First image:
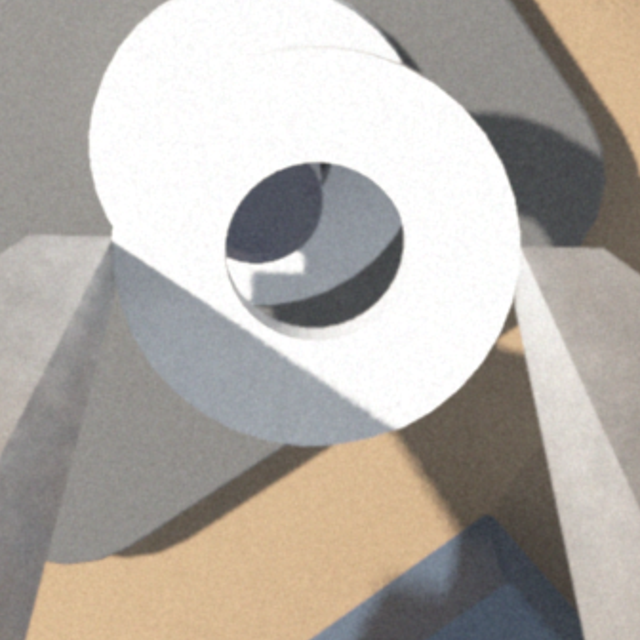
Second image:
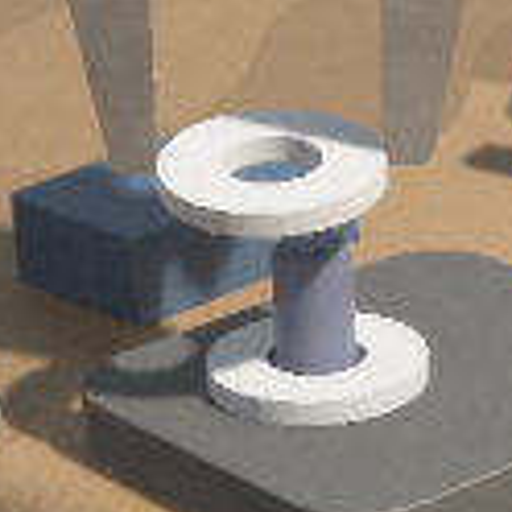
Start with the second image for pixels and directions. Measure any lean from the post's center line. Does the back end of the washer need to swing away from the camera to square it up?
Yes
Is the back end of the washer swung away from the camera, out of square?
No
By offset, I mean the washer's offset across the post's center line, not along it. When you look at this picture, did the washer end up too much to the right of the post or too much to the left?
left
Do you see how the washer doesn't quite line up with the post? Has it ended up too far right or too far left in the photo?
It's ended up too far left.
